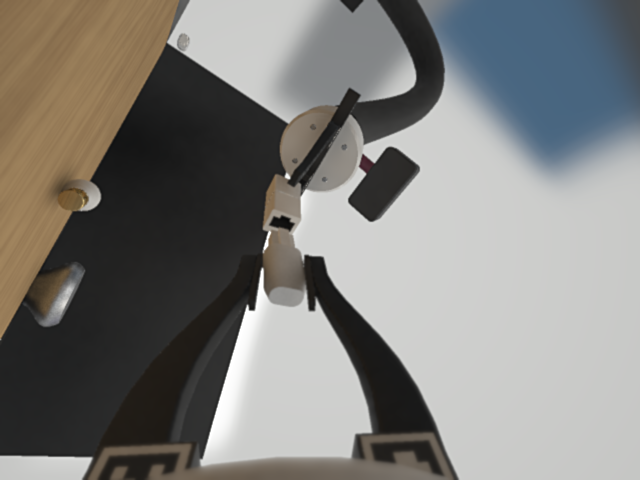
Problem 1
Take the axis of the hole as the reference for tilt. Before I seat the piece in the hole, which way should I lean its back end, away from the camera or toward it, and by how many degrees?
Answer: Away from the camera, by 10 degrees.
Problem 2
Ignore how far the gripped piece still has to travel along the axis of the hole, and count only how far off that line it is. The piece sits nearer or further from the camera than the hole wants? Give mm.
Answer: Further, 2.0 mm.
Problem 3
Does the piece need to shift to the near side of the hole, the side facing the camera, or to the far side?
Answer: near
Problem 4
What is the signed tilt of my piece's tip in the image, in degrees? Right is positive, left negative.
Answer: -5°
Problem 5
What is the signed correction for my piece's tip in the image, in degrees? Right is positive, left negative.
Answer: 5°
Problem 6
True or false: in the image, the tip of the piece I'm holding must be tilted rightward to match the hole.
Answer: True
